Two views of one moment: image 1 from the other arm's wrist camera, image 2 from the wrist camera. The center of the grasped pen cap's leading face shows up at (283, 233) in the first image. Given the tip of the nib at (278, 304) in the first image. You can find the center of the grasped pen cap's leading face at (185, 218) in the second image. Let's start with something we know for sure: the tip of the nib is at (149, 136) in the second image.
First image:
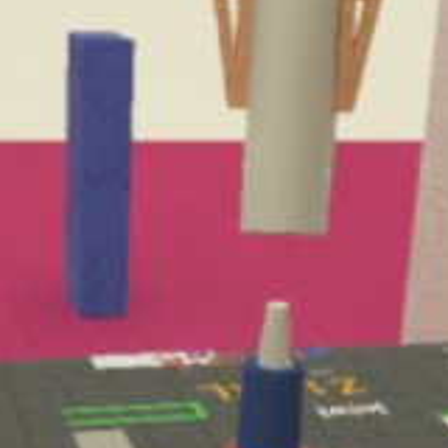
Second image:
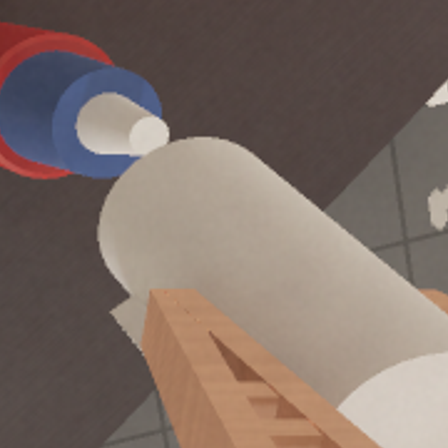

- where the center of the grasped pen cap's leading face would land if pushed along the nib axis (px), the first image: (279, 295)
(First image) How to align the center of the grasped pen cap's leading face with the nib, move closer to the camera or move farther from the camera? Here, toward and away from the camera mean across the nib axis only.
closer
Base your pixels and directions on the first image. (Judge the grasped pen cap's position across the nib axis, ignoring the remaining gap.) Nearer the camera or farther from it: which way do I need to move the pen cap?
Nearer the camera.
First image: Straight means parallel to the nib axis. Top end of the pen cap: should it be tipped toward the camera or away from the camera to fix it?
toward
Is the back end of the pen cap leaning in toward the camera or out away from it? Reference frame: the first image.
away
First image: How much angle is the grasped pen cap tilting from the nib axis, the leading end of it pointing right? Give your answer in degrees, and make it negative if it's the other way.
1
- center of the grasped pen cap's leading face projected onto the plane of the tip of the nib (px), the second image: (137, 199)
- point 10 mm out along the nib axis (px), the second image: (191, 148)
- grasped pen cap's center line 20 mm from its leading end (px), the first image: (289, 119)
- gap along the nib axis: 11 mm
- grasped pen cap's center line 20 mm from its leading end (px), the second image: (278, 309)
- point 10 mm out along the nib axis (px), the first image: (282, 249)
